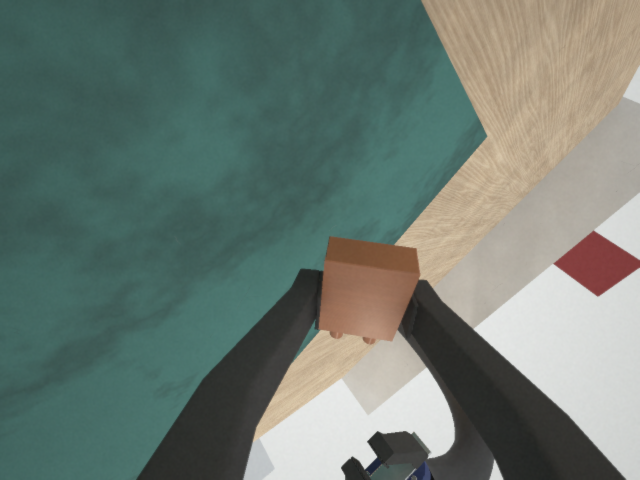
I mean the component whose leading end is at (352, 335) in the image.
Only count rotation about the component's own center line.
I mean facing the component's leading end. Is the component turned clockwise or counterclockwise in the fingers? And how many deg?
Counterclockwise, 4 deg
